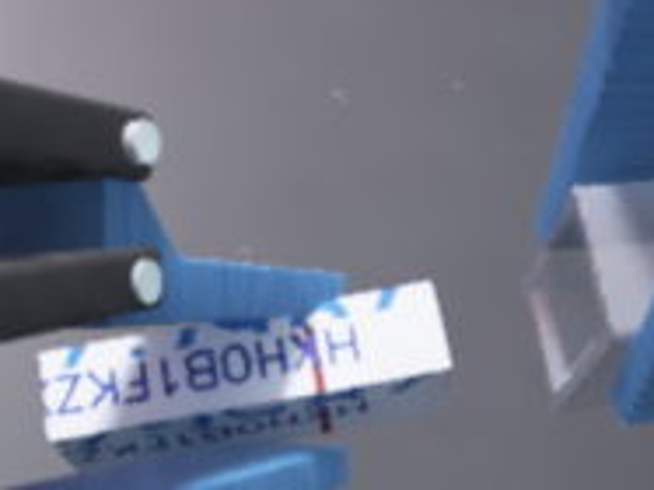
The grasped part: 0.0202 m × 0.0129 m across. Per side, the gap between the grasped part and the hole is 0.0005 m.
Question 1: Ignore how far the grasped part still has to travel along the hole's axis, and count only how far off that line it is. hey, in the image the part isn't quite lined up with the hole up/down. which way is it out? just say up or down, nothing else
down
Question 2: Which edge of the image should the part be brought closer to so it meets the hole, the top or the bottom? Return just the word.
top
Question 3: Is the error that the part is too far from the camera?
Yes
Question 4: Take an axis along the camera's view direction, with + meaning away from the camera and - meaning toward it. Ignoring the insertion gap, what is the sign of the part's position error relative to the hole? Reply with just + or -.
+
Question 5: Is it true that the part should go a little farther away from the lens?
No
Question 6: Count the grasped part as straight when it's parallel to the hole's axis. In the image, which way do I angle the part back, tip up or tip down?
Tip down
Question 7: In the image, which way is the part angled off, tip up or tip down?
Tip up
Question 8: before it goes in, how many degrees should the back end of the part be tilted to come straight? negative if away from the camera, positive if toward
+6°
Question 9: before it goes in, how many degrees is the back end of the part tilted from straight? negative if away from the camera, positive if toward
-6°
